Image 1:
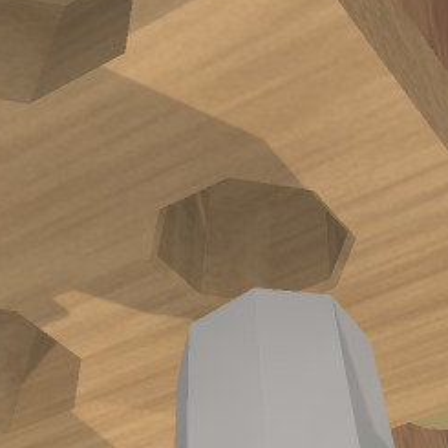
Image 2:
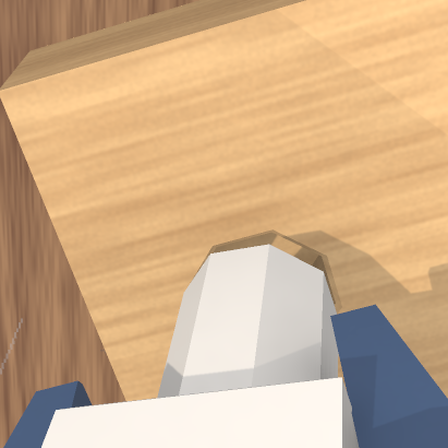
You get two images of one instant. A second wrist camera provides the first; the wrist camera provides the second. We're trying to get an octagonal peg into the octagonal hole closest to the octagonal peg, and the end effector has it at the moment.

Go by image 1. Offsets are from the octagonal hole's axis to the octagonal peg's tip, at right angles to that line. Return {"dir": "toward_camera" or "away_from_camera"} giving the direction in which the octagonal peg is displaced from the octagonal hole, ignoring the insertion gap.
{"dir": "away_from_camera"}

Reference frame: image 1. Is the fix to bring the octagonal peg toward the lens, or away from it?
Toward the lens, 5.1 mm.

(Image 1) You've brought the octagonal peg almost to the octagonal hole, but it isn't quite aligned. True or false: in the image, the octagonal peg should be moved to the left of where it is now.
True

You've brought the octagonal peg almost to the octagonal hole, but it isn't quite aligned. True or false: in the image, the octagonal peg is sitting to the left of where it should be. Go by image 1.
False

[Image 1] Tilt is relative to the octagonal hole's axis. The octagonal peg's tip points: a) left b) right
a

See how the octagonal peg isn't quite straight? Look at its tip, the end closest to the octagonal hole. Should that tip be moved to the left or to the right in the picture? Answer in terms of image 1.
Right

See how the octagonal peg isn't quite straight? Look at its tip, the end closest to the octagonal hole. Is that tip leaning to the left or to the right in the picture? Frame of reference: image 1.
Left

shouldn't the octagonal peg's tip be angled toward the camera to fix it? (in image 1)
yes

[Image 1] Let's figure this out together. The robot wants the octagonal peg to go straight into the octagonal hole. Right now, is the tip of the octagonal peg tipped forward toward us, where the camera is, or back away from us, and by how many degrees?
Back away from us, 11 degrees.

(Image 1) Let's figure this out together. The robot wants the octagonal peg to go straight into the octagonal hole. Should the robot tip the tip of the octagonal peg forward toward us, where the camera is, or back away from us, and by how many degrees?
Forward toward us, 11 degrees.
